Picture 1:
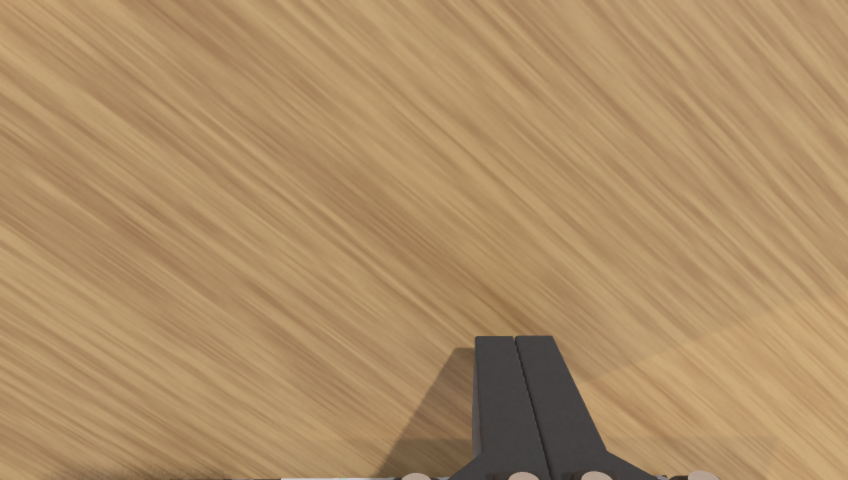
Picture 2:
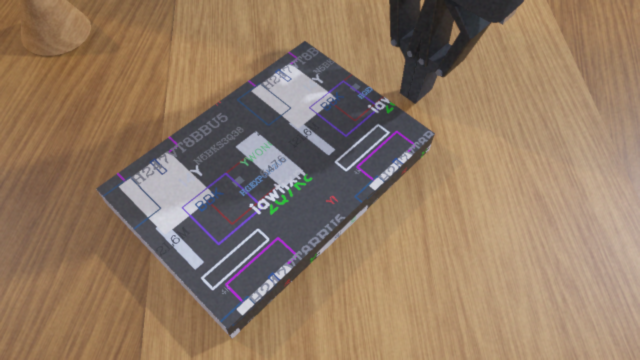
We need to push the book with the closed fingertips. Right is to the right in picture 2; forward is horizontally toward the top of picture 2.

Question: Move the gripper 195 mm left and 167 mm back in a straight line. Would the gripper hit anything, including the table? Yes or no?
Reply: Yes
